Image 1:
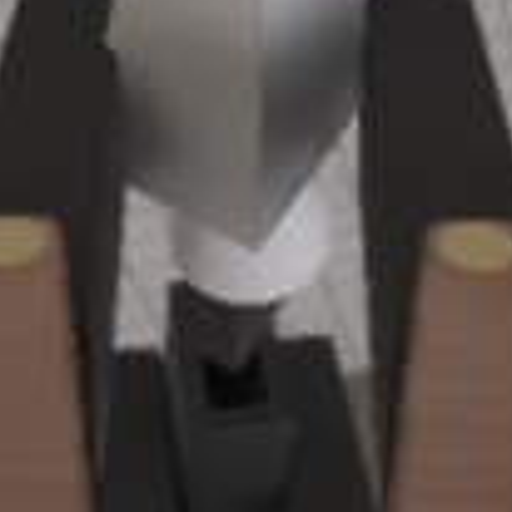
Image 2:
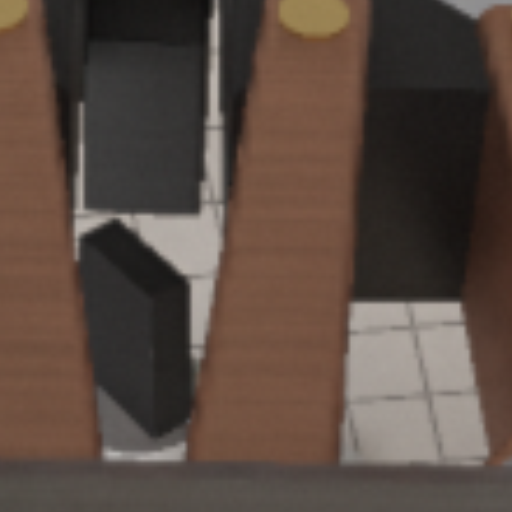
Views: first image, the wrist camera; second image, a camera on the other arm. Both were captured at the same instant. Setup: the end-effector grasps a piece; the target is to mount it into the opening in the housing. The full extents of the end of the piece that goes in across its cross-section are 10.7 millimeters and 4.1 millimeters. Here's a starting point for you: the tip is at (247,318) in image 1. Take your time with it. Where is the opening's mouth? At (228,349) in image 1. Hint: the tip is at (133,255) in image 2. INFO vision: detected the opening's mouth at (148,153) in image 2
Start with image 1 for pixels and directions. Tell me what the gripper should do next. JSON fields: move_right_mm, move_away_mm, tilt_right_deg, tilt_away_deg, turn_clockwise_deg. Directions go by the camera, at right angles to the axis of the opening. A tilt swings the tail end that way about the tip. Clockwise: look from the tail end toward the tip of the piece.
{"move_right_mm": -1.4, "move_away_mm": 1.6, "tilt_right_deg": 3, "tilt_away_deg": 0, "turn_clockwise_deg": -40}
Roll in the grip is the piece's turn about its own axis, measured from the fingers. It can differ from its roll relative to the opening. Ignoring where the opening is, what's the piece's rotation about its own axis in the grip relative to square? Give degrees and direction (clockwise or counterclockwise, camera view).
30.6° clockwise
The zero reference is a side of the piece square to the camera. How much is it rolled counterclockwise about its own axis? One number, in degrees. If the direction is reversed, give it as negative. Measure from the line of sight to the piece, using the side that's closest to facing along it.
-30.3
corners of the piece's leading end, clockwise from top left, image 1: (257,267), (294,286), (236,372), (199,351)
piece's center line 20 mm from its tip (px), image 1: (249,203)
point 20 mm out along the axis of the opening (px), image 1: (239,242)
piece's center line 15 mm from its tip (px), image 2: (137,391)
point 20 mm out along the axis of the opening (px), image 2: (143,340)
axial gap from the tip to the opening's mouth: 9 mm
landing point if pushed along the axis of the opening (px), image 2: (135,166)
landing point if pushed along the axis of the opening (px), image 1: (242,365)
